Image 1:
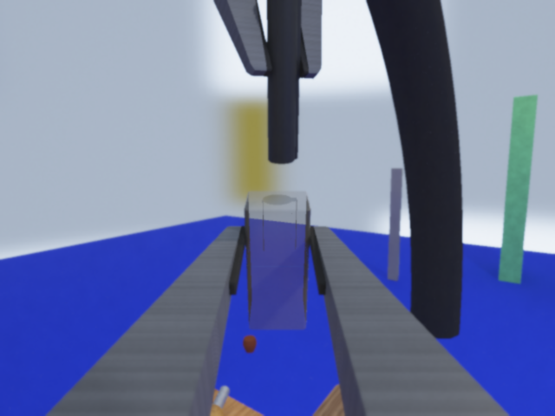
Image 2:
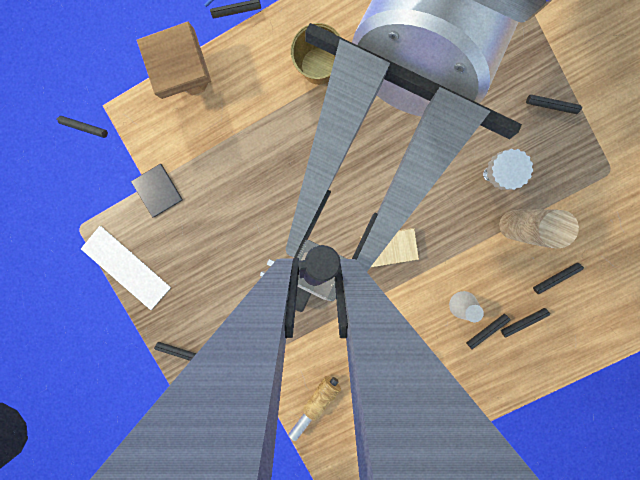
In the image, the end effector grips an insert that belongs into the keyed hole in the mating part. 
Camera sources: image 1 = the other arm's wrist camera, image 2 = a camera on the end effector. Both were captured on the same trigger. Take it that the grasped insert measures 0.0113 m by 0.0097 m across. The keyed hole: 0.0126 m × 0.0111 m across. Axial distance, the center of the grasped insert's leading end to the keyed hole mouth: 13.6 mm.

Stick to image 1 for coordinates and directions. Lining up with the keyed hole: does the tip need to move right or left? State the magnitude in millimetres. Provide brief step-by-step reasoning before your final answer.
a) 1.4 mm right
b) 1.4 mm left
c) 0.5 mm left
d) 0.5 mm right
Tip at (281, 161), keyed hole at (277, 199)
Gap along the axis ≈ 13.6 mm
Pushed straight in, it lands at (281, 196)
Its miss has a component of 3.7 px right
Scale that way ≈ 2.68 px/mm
Offset = 3.7 / 2.68 = 1.4 mm
So: b
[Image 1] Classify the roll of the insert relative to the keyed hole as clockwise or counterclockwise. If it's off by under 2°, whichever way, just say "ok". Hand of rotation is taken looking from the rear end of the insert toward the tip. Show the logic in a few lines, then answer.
Across its tip, its midline runs from (269, 162) to (293, 159)
Matched to the keyed hole, that would run from (267, 161) to (295, 161)
So it's rolled about 32° counterclockwise
So: counterclockwise
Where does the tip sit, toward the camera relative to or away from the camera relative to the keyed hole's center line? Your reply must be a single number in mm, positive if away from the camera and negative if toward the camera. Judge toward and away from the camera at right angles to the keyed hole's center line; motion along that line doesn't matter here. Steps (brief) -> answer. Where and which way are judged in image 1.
Tip at (281, 161), keyed hole at (277, 199)
Gap along the axis ≈ 13.6 mm
Pushed straight in, it lands at (281, 196)
Its miss has a component of 3.1 px away from the camera
Scale that way ≈ 0.93 px/mm
Offset = 3.1 / 0.93 = 3.3 mm
So: 3.3
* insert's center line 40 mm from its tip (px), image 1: (281, 37)
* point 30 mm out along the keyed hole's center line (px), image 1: (277, 115)
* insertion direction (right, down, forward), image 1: [0.00, 0.93, 0.38]
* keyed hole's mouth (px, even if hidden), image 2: (320, 270)
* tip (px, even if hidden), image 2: (315, 273)
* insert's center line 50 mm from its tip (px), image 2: (322, 264)
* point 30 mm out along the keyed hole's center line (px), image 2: (324, 264)
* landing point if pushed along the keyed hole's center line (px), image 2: (313, 275)
